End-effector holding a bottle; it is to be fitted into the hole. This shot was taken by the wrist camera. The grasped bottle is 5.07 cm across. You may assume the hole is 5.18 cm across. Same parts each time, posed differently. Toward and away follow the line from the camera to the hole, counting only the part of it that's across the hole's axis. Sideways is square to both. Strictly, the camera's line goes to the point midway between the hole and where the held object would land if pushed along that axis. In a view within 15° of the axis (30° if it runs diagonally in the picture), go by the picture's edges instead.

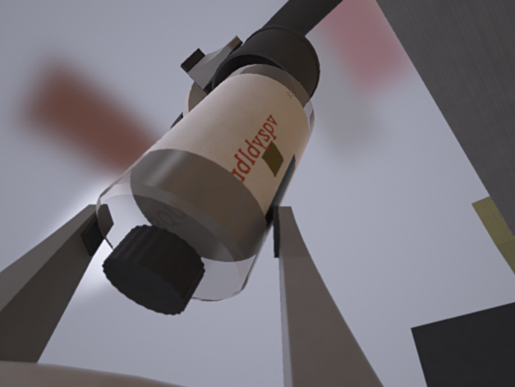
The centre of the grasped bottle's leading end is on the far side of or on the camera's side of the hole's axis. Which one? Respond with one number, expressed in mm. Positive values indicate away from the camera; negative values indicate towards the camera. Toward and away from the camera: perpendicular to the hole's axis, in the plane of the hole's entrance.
-13.2

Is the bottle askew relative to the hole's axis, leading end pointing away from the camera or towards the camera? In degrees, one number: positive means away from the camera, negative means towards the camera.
0

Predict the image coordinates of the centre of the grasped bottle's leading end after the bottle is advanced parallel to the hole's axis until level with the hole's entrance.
[279, 94]

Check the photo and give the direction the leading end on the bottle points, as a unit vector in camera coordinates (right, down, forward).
[0.33, -0.64, 0.70]

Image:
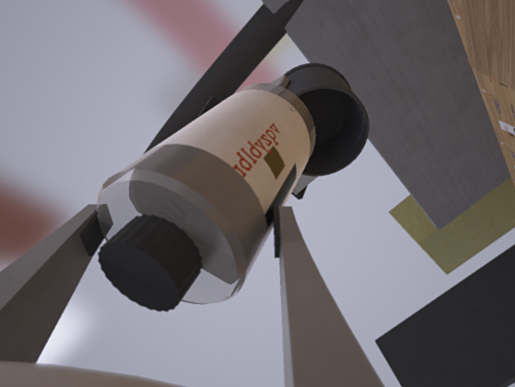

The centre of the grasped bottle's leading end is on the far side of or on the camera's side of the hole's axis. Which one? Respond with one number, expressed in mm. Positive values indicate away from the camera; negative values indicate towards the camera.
-13.8

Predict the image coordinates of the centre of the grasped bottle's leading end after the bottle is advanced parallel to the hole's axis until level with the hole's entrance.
[268, 123]

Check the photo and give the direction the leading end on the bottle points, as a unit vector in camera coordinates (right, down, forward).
[0.35, -0.53, 0.77]

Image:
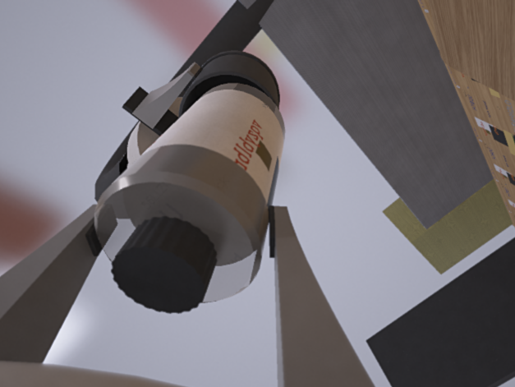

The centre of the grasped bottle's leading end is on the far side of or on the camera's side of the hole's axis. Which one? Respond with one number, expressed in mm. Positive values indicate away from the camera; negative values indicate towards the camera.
1.0

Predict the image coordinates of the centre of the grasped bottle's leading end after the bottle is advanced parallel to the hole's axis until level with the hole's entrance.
[238, 128]

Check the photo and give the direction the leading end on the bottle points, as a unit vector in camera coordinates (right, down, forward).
[0.14, -0.55, 0.82]

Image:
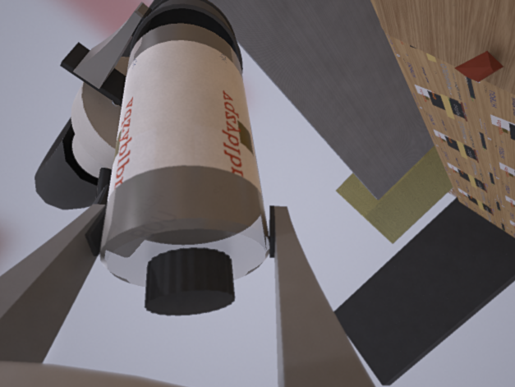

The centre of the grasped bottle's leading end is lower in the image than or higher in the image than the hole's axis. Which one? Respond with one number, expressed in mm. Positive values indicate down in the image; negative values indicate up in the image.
0.3

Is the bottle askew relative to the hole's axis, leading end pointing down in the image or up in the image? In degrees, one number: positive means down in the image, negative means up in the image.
-21

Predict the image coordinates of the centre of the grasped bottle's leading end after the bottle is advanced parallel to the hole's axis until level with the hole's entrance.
[188, 68]

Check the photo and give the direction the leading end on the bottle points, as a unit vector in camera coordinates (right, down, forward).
[-0.14, -0.83, 0.54]

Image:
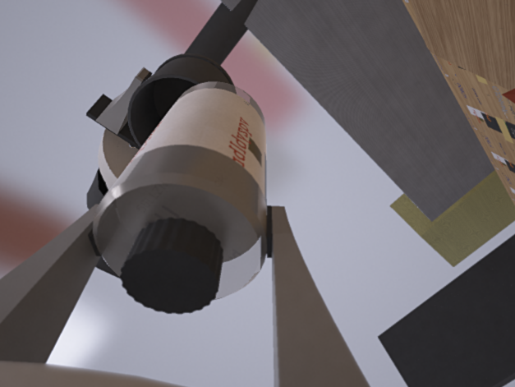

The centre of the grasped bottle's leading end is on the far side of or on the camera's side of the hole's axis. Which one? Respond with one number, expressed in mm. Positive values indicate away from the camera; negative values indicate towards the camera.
-11.5

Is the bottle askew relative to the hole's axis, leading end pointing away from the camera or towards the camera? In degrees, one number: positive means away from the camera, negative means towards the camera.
0

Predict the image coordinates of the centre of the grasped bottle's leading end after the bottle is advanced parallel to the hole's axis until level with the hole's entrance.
[220, 125]

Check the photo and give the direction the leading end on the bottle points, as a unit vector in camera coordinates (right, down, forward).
[0.01, -0.56, 0.83]

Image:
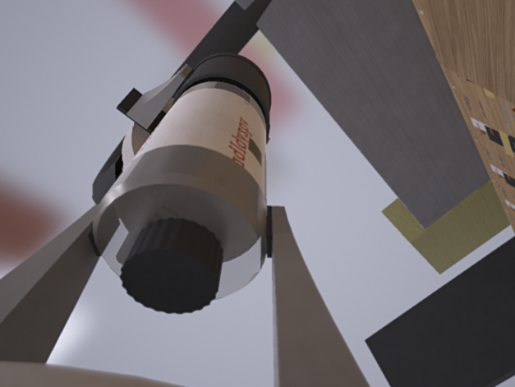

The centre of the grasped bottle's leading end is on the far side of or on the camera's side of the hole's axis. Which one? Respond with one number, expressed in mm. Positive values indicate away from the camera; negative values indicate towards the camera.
0.0

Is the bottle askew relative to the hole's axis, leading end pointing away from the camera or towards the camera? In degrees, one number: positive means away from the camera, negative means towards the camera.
0

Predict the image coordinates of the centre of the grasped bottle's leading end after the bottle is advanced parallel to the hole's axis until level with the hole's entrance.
[220, 125]

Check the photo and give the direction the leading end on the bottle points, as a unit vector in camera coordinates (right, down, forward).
[0.01, -0.56, 0.83]

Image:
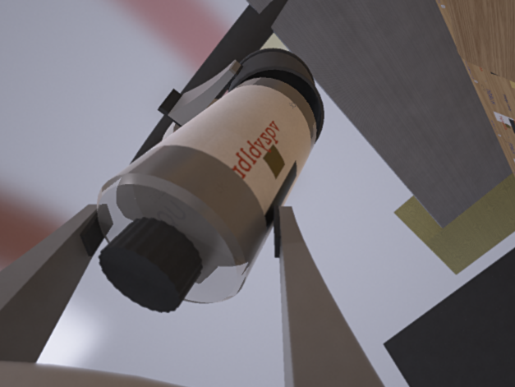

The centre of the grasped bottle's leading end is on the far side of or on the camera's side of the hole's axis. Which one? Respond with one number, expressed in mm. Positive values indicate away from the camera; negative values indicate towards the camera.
0.6

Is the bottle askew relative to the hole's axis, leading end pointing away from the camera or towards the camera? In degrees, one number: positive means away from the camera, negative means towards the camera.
-2

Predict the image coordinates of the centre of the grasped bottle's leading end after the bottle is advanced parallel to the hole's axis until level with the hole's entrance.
[268, 121]

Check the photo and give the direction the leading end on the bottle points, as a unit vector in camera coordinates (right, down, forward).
[0.35, -0.56, 0.75]

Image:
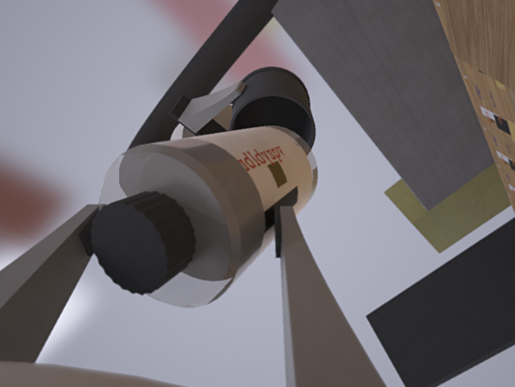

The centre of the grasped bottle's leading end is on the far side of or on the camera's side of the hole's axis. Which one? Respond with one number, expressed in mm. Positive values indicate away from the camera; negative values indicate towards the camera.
3.8

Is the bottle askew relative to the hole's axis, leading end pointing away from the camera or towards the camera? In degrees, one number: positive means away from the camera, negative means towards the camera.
23

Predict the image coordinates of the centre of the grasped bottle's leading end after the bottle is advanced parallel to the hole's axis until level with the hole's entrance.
[272, 141]

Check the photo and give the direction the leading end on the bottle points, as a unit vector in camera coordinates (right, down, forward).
[0.39, -0.26, 0.89]
